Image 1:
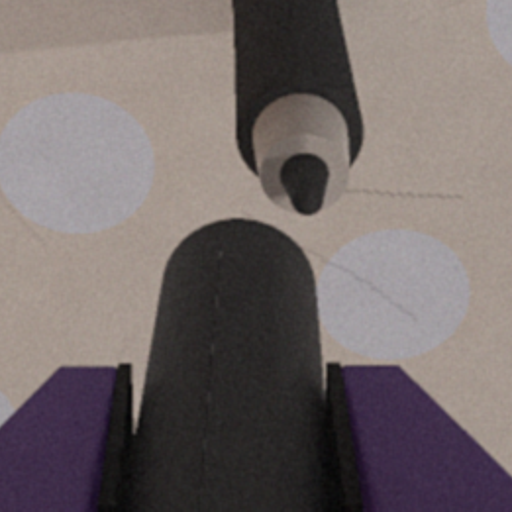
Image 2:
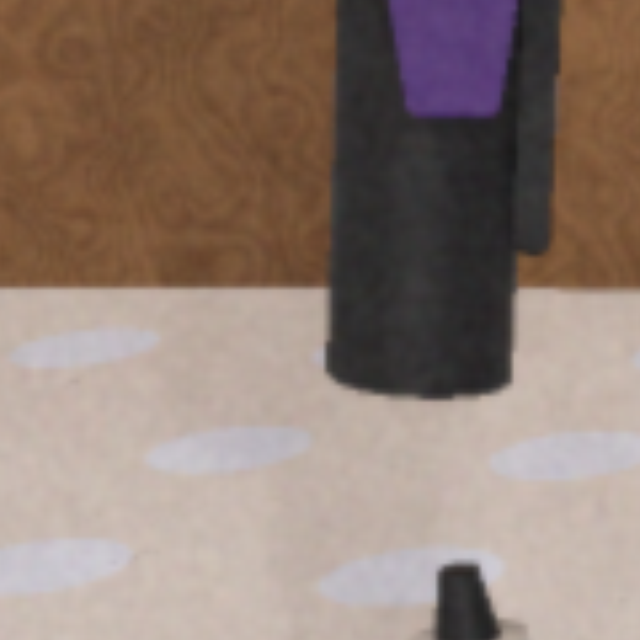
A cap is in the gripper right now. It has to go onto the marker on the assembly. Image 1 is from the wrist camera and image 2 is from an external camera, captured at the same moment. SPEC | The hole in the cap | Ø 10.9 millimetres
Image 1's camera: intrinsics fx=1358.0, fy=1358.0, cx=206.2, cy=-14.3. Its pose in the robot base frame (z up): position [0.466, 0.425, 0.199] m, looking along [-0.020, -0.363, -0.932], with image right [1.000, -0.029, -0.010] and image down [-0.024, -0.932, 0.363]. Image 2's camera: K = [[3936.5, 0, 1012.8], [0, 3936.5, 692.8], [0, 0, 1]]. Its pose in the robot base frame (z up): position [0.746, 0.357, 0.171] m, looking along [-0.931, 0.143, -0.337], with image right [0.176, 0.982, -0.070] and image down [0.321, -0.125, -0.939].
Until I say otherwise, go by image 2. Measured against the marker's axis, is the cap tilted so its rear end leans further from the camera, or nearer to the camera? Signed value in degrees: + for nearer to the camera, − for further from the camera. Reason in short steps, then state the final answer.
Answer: If it were straight, the cap would be seen about 76° from end-on
It's seen about 77° from end-on
Its rear end leans 77 - 76 = 1° further from the camera, so its leading end points nearer to the camera
Final answer: -1
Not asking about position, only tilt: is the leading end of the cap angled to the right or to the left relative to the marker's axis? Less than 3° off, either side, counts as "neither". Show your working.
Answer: Leading end at (419, 379)
10 mm back along its center line: (424, 242)
If it were straight, that would be at (402, 243)
The difference has a component of 22.1 px to the right
At about 14.12 px/mm, that's 22.1 / 14.12 = 1.6 mm
Its rear end leans asin(1.6 / 10) = 9° that way, so its leading end points to the left
Final answer: left
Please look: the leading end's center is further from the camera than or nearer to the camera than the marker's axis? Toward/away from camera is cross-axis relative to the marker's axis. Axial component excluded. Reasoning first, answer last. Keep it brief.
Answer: Image 2: leading end at (419, 379), marker at (458, 568)
Image 1: leading end at (238, 289), marker at (307, 202)
Let g be the gap along the axis, d the offset away from image 2's camera, and s the offset to the right in image 2
s ≈ -1.1 mm
In image 2 it looks 13.9 mm out along the axis: 0.96 g + 0.29 d = 13.9
In image 1 it looks -6.7 mm across the axis (right is positive): -0.99 d + 0.1 s = -6.7
Solving: g = 12.5 mm, d = 6.7 mm
Final answer: further
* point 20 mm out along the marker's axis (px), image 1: (322, 329)
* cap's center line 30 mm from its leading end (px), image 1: (229, 490)
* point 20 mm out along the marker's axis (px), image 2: (425, 297)
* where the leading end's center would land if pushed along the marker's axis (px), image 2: (439, 544)
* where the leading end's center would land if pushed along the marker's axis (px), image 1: (237, 213)
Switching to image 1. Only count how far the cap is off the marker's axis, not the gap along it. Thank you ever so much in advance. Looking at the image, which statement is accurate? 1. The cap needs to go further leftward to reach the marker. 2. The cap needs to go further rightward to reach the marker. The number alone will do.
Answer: 2
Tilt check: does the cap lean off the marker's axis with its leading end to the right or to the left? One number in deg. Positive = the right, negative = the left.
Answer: +1
